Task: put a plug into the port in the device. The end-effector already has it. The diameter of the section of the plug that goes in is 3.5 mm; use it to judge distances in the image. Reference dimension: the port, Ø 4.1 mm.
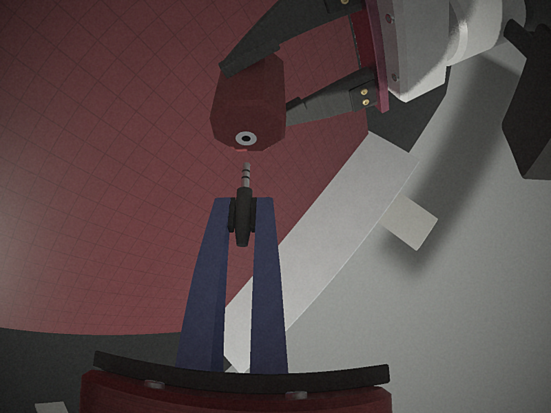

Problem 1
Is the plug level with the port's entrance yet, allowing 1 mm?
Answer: No
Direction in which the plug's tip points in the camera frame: [-0.01, -0.90, 0.43]
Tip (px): [246, 163]
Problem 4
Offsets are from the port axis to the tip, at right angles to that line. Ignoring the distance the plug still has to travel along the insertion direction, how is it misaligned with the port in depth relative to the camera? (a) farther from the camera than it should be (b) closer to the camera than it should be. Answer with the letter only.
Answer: a
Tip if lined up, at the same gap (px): [245, 150]
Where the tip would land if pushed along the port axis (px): [247, 152]
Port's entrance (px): [246, 138]
